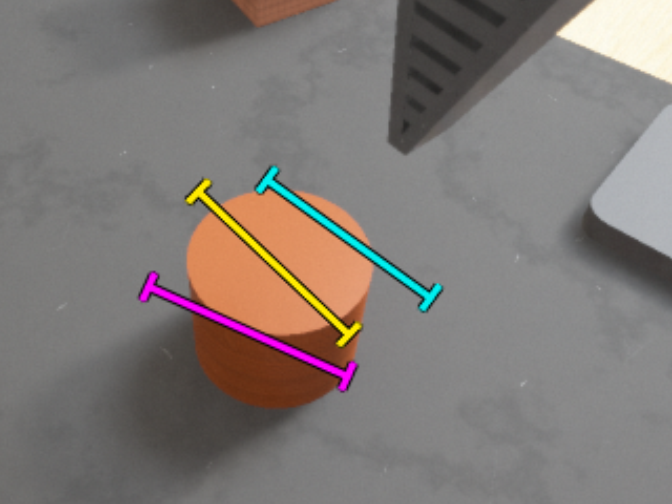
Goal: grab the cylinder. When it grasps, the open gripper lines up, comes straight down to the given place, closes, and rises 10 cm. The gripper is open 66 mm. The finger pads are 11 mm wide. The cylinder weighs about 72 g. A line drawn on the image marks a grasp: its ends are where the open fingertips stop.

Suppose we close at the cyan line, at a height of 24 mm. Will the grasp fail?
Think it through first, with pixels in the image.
Open fingertips: (267, 179) and (430, 297)
Way in: clear.
The fingers overlap it by 15 mm from their tips.
They only catch its edge, so the first finger pushes it aside.
Answer: Yes.
